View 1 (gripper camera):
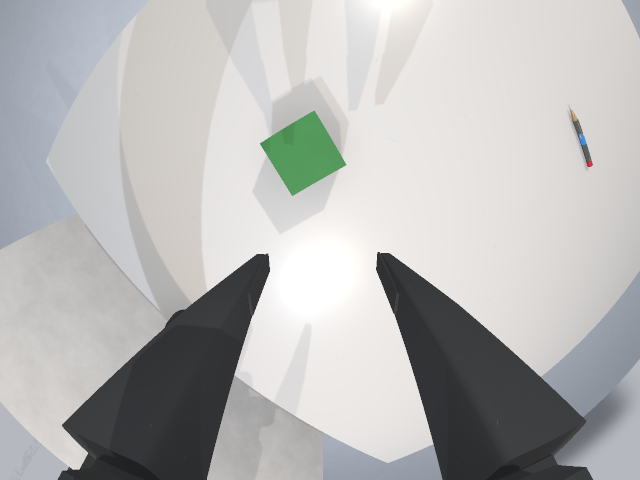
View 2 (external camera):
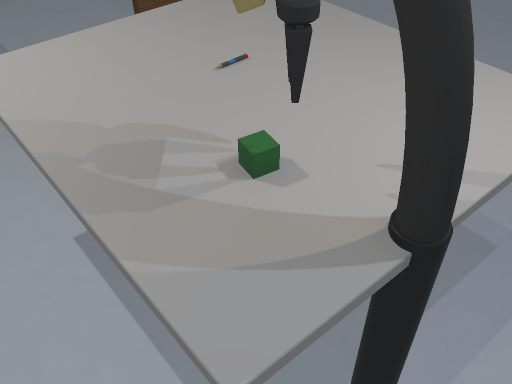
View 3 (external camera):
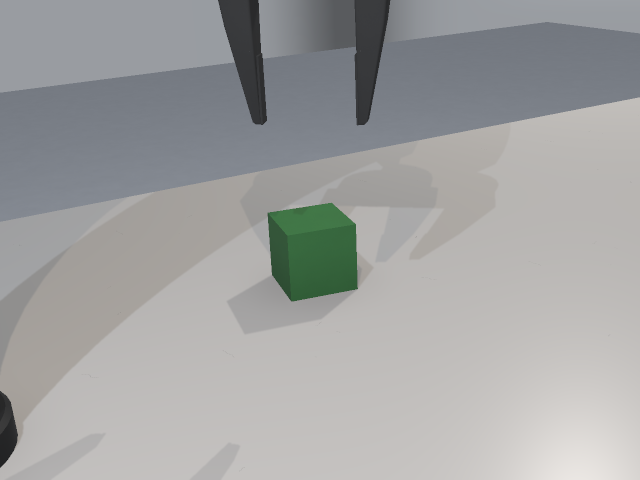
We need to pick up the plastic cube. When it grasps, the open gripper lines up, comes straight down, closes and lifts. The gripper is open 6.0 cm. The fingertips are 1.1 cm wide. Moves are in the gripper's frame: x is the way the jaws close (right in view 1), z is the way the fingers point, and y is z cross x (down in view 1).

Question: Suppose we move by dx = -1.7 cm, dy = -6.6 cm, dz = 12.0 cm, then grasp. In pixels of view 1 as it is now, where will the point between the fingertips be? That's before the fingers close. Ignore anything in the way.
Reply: (303, 142)

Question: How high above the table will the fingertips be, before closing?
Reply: 1.8 cm

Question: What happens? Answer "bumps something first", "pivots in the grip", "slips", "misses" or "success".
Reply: bumps something first

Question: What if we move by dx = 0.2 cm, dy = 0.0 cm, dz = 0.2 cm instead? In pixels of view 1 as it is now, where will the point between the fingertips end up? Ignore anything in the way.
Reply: (326, 260)

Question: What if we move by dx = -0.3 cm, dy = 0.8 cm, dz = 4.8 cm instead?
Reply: (318, 245)
